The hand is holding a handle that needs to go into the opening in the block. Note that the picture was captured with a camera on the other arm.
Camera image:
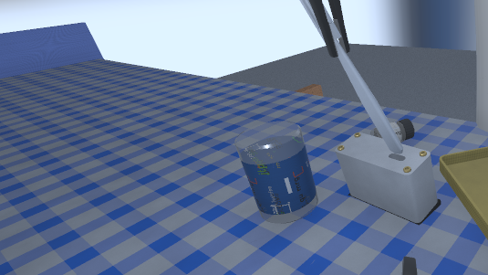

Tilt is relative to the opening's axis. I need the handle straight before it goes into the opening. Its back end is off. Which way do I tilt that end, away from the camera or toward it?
Toward the camera.
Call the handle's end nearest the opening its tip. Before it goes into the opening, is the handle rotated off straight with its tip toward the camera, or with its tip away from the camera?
It's rotated with its tip toward the camera.
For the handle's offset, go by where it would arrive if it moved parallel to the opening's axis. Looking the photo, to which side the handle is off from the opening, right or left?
Right
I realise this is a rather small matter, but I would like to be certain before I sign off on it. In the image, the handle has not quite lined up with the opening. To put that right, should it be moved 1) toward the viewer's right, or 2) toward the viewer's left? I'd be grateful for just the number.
2
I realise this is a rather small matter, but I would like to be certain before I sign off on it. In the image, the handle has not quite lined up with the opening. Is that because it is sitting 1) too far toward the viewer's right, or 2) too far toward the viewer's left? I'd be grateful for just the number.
1
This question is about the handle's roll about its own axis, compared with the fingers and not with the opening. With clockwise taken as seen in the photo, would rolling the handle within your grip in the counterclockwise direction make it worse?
Yes
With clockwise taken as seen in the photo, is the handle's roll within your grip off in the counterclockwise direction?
Yes
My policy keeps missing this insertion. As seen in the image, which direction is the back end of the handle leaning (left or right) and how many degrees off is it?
Left, 16 degrees
